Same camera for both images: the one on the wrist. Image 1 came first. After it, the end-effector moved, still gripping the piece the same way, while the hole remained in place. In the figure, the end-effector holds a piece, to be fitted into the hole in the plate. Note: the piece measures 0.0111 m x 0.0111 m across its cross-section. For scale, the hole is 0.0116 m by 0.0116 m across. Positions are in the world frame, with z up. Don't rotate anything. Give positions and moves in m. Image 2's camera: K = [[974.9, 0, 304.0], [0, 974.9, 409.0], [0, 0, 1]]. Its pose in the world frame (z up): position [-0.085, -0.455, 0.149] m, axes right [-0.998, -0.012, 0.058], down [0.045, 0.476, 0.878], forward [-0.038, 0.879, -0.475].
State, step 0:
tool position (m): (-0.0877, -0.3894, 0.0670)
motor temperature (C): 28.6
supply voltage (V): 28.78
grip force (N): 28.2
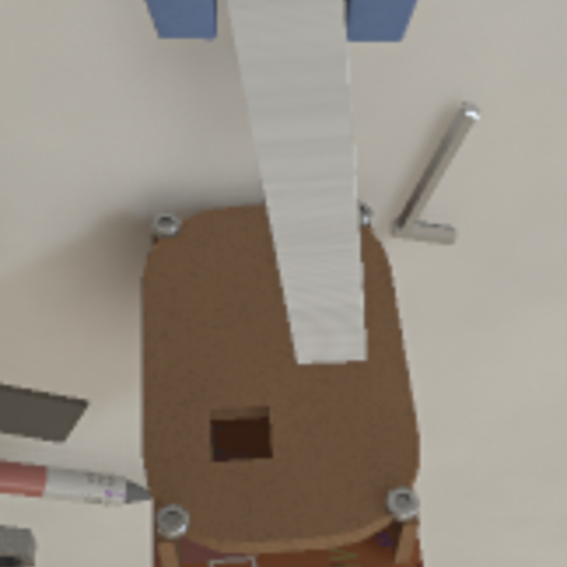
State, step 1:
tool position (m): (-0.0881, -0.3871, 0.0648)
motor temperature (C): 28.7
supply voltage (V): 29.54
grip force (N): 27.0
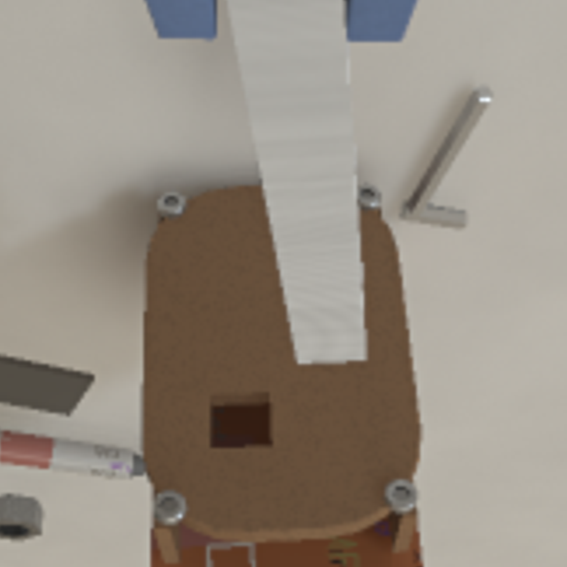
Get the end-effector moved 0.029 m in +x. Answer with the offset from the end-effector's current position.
(0.0290, 0.0000, 0.0000)

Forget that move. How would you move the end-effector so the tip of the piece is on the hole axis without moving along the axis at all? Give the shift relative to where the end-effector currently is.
(0.0162, 0.0000, 0.0002)

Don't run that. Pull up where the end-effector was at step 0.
(-0.0877, -0.3894, 0.0670)
